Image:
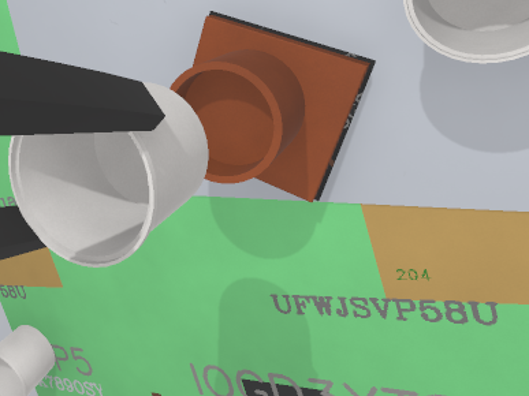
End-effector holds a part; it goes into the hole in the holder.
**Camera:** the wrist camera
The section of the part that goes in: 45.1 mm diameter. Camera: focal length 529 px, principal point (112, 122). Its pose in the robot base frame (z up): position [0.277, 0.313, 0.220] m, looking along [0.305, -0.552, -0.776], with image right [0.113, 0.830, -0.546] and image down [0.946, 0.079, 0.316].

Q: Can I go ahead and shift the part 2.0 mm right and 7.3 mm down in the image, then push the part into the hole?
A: Not yet. Tilt the part's rear end 2° down in the image, pivoting on its leading end. Then make that move, and guide it straight in.
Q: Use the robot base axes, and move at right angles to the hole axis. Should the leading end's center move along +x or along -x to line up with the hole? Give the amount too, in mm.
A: 7.4 mm +x
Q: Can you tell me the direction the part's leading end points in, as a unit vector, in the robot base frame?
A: [0.12, -0.01, -0.99]
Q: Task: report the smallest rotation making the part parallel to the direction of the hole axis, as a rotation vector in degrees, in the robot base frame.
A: [-1, 2, 0]
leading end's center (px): (147, 147)
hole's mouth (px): (218, 124)
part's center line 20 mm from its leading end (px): (115, 162)
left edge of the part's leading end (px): (93, 136)
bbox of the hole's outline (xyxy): [169, 69, 273, 176]
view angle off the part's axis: 33°
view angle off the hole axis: 26°
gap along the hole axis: 62.4 mm
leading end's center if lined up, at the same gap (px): (151, 168)
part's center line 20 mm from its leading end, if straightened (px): (116, 165)
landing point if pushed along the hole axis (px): (215, 107)
